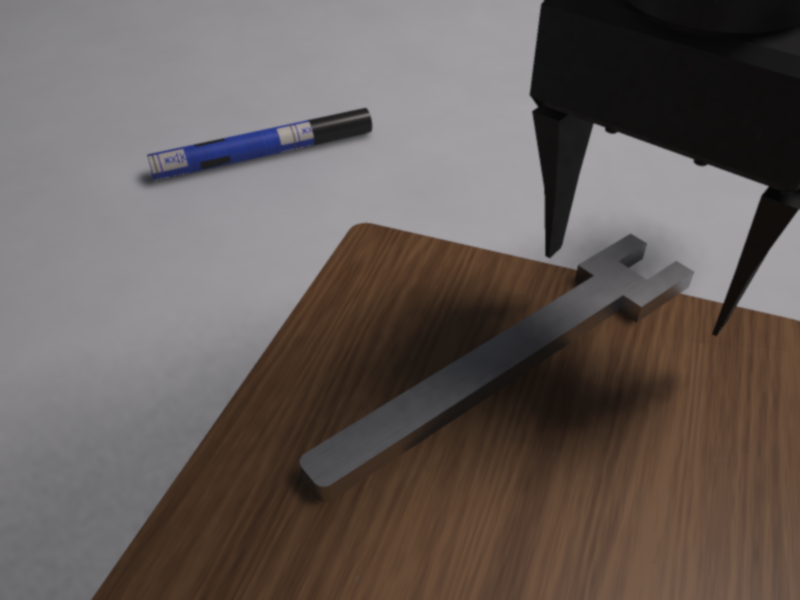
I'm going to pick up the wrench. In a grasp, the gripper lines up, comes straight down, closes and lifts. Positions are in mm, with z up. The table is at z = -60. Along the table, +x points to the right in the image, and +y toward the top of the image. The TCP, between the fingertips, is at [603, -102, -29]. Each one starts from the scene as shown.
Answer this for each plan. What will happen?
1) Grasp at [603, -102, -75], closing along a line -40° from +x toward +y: A finger hits the table on the way in.
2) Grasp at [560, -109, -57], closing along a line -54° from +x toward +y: It's held firmly, and lifts cleanly.
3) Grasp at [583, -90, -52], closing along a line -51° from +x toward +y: It's held firmly, and lifts cleanly.
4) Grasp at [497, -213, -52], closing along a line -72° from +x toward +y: A finger hits the wrench on the way in.
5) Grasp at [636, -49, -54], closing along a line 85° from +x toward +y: It slips out as the fingers close.
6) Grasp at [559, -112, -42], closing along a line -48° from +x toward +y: The fingers miss it, and close on air.
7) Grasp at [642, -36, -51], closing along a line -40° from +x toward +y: The fingers miss it, and close on air.
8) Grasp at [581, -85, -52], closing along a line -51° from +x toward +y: It's held firmly, and lifts cleanly.
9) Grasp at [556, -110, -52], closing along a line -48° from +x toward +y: It's held firmly, and lifts cleanly.
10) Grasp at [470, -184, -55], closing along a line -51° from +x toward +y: It swings in the fingers, since they grip too far from its center of mass.
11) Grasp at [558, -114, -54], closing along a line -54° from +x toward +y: It's held firmly, and lifts cleanly.
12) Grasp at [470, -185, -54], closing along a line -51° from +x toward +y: It swings in the fingers, since they grip too far from its center of mass.
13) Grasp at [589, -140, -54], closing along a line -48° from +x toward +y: A finger hits the wrench on the way in.
